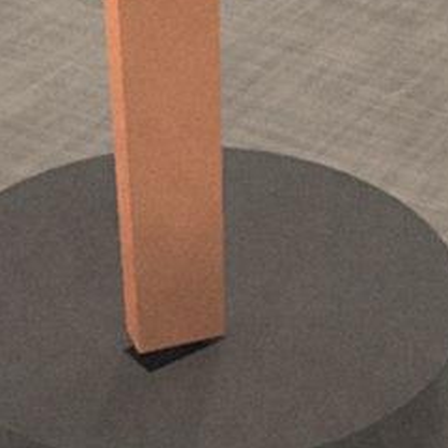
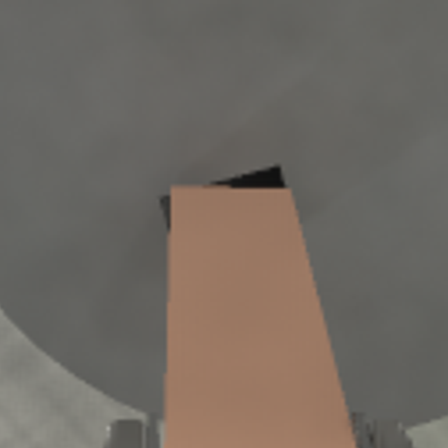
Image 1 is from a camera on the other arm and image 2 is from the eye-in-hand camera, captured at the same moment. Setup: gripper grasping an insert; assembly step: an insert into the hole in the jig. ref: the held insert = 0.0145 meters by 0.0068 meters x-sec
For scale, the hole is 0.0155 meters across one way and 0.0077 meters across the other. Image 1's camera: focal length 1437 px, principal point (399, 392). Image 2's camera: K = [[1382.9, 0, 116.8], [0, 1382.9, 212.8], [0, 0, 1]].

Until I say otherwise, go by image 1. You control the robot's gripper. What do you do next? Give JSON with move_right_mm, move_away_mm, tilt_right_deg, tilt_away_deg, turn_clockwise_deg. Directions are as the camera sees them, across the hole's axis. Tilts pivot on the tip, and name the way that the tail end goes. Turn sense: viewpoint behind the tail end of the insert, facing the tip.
{"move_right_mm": -0.2, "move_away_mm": -0.3, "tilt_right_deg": 0, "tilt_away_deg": 0, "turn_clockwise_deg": -17}
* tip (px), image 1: (175, 331)
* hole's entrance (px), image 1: (175, 344)
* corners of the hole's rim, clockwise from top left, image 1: (122, 350), (199, 316), (226, 338), (149, 373)
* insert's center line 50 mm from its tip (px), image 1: (164, 54)
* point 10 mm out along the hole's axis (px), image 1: (173, 295)
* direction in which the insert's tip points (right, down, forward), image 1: [-0.07, 0.77, 0.63]
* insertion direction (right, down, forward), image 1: [-0.07, 0.77, 0.63]
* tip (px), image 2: (229, 214)
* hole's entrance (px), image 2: (227, 209)
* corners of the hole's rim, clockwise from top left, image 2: (158, 197), (279, 164), (295, 221), (176, 254)
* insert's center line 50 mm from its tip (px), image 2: (248, 389)
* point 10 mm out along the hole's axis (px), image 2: (229, 236)
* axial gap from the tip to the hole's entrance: 2.3 mm
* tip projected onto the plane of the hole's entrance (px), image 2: (229, 208)
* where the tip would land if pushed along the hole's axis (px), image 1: (176, 343)
